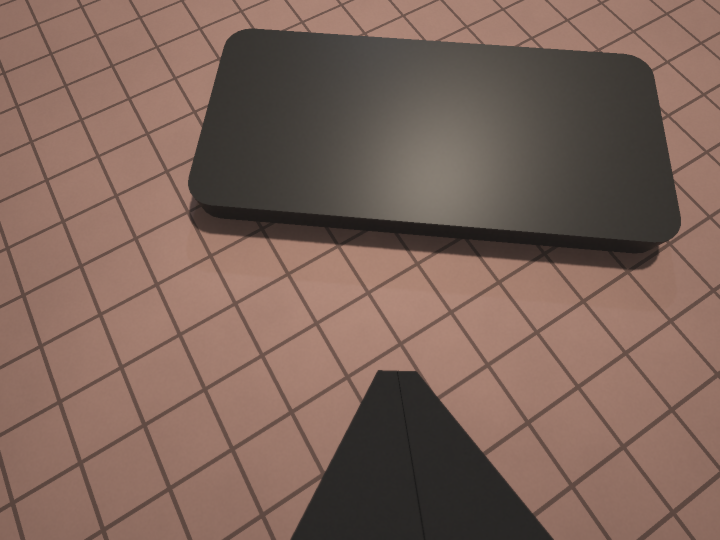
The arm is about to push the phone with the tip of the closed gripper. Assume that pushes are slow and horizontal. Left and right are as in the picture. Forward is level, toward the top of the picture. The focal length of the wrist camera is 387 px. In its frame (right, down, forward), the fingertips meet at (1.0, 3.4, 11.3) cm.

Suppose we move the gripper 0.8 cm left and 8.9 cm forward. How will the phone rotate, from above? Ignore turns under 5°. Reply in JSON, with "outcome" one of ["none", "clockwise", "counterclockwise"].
{"outcome": "clockwise"}

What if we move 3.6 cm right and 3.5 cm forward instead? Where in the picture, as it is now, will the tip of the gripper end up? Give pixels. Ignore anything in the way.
(505, 272)

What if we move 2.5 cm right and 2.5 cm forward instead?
(473, 302)
